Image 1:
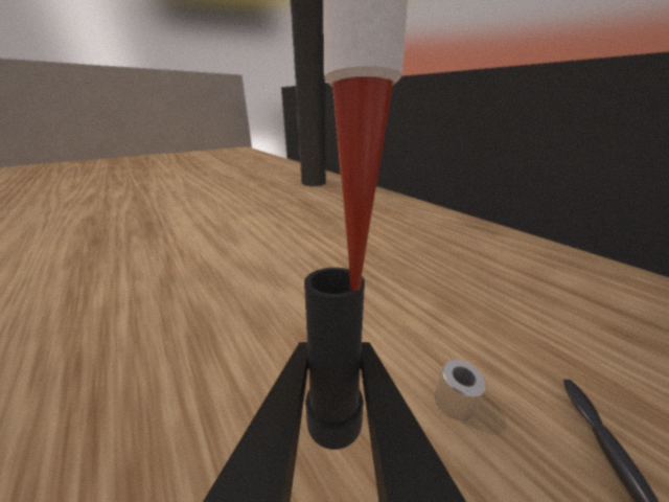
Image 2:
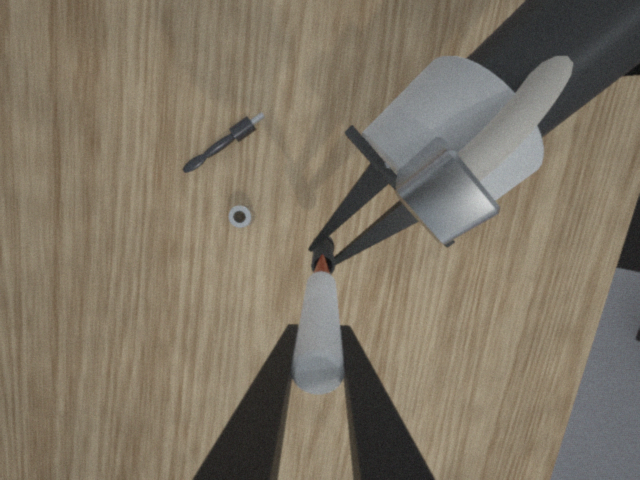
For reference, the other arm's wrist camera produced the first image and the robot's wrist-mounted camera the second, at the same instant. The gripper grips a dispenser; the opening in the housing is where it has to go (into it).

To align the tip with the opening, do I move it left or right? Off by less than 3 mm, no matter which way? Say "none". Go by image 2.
none
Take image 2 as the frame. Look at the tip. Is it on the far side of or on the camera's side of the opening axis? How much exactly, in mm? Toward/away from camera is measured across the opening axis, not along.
camera's side, 6.2 mm
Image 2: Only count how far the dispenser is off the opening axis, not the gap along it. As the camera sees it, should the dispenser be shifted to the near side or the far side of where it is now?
the far side
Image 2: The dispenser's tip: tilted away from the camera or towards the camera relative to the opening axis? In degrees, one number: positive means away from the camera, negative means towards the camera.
-1
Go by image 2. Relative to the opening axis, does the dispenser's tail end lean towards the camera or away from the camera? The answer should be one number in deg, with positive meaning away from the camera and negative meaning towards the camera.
1
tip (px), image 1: (355, 288)
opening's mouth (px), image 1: (334, 280)
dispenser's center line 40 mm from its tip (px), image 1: (362, 82)
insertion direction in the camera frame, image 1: [0.00, 0.92, 0.39]
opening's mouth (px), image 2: (323, 265)
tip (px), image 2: (322, 256)
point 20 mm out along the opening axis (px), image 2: (323, 278)
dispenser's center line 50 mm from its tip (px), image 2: (320, 295)
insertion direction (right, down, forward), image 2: [0.01, -0.24, 0.97]
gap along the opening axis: 0.2 mm
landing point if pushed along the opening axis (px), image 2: (322, 256)
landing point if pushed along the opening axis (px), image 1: (355, 289)
